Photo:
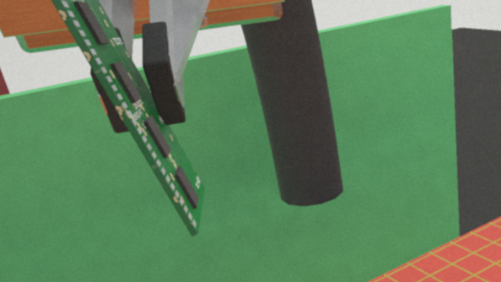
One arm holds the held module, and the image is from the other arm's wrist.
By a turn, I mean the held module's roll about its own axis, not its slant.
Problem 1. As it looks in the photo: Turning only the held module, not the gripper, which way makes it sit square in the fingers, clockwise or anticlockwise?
clockwise
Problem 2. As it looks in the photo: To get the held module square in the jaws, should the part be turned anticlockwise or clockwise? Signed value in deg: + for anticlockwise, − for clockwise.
-16
